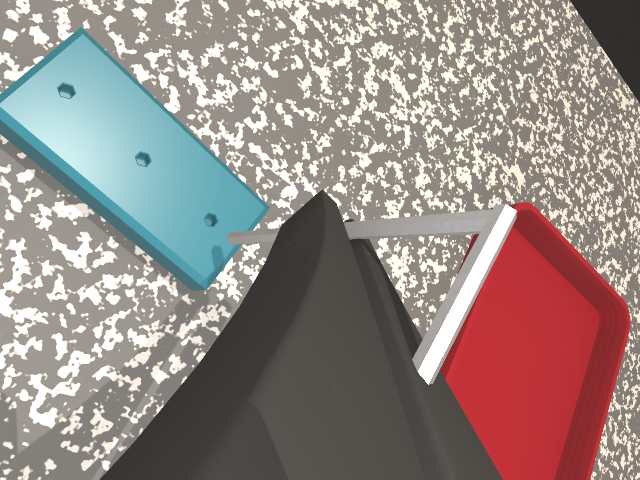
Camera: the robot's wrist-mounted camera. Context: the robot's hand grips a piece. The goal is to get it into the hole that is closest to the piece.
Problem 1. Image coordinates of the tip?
(231, 238)
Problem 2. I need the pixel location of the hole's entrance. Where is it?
(211, 219)
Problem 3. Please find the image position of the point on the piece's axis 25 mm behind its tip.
(283, 235)
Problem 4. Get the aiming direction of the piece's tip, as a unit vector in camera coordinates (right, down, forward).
[-0.58, 0.03, 0.81]
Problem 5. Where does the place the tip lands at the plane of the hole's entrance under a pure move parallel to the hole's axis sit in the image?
(217, 241)
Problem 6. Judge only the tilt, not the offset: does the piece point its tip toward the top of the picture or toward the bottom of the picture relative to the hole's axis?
Up
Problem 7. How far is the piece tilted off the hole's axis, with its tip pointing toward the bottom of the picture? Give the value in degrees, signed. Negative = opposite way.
-4.5
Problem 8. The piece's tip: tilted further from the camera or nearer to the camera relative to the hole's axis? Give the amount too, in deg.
3.0 degrees nearer
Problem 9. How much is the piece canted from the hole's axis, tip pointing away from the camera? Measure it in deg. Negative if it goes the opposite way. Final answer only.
-3.0
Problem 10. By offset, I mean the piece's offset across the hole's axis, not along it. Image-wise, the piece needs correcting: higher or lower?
Higher
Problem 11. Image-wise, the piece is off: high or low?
Low
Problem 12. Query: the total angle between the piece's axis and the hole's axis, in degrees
5.4
